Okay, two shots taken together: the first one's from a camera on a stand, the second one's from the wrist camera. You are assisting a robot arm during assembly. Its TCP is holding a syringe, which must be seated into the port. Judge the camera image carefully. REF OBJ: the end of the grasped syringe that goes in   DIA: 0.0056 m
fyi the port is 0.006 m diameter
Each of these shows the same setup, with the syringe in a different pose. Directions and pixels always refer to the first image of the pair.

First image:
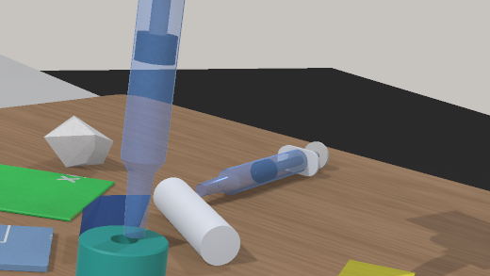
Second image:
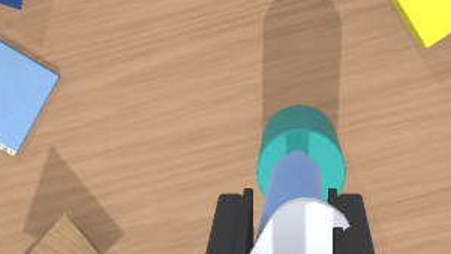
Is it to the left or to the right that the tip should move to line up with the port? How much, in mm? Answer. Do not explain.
1.9 mm left
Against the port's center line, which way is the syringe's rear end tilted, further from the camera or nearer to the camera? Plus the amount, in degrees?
2° further
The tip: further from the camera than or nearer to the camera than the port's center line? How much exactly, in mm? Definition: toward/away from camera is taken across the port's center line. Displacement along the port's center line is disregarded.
2.3 mm further
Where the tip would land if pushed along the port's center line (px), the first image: (133, 236)

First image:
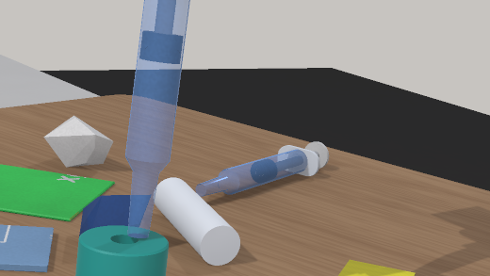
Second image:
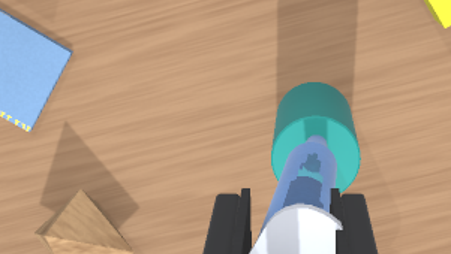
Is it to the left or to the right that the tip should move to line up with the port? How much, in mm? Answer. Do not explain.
2.8 mm left
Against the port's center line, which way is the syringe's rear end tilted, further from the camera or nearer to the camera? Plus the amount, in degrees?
6° further
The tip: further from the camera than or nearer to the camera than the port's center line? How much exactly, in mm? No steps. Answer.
1.8 mm further
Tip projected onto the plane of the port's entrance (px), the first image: (137, 237)

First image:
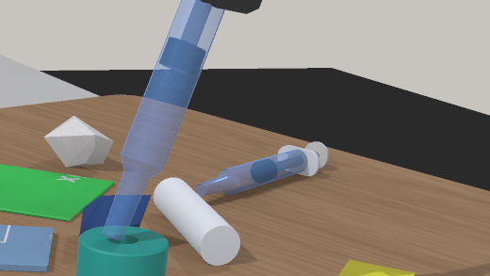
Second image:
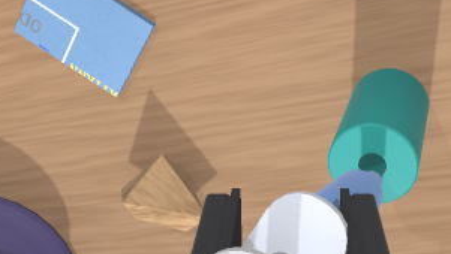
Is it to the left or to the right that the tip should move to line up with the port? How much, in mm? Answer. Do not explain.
2.6 mm right
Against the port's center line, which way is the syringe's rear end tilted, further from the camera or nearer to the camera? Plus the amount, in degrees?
14° further
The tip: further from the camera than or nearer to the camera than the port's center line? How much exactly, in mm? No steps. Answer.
1.9 mm nearer
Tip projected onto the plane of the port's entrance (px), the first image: (111, 241)

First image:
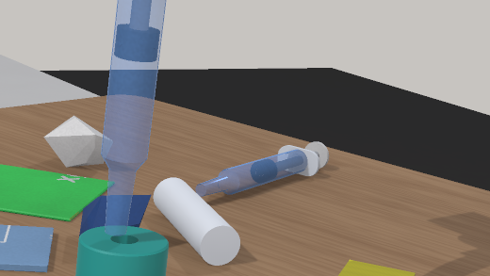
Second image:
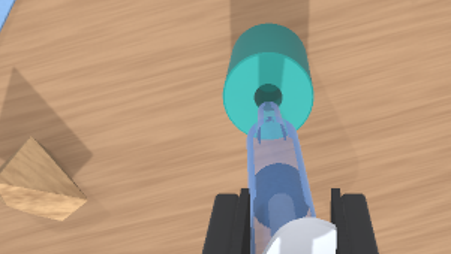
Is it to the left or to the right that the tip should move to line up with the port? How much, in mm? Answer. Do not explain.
2.0 mm right
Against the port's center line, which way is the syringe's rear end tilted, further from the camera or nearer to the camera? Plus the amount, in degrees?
3° nearer
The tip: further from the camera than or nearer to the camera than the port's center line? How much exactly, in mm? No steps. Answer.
1.4 mm nearer
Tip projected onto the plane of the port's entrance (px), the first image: (114, 240)
